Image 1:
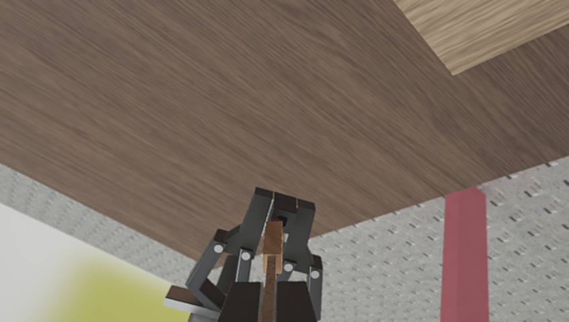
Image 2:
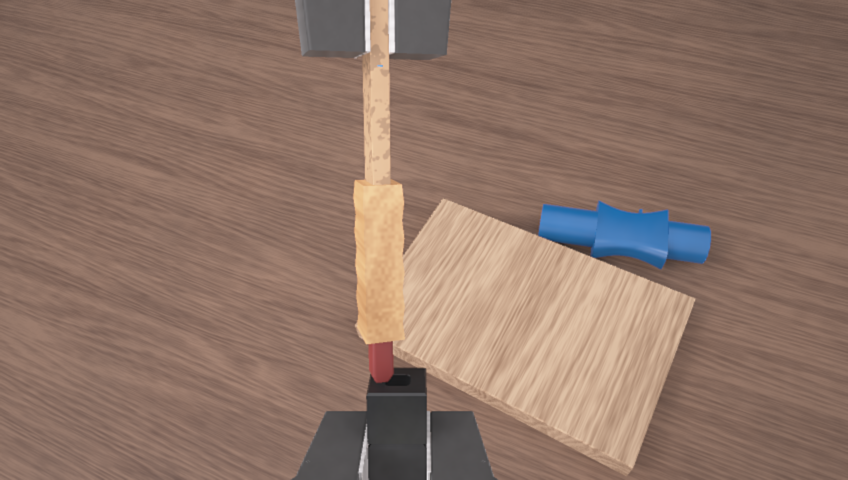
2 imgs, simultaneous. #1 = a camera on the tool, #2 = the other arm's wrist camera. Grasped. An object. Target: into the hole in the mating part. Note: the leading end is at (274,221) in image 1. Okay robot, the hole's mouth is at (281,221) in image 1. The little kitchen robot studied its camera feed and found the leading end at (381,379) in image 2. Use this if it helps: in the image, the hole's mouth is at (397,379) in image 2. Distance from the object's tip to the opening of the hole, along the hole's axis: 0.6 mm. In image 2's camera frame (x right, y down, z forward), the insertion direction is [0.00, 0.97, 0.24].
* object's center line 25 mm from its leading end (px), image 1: (273,244)
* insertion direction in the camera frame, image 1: [0.00, -0.26, 0.97]
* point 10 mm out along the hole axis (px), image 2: (397,335)
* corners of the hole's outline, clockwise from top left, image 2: (386,374), (410,374), (409,385), (384,385)
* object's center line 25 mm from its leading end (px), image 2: (379,264)
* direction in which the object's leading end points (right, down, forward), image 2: [0.00, 0.97, 0.24]
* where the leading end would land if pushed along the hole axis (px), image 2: (381,381)
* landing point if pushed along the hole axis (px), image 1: (274,220)
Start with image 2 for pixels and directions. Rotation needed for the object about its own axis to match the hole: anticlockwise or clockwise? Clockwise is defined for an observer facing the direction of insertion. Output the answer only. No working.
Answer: clockwise
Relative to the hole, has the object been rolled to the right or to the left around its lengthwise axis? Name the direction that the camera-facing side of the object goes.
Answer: right
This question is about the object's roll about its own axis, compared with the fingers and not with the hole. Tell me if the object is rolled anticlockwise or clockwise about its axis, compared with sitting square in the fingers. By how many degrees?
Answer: 0.0°
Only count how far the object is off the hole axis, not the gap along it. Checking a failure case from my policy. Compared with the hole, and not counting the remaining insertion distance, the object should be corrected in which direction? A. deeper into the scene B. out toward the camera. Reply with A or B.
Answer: A
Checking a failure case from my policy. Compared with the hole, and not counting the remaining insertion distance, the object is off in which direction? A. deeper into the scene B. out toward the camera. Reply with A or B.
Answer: B
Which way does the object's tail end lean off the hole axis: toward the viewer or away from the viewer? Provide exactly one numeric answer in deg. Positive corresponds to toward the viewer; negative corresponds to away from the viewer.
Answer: 0.0
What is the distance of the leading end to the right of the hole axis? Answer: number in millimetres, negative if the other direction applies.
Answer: -3.4
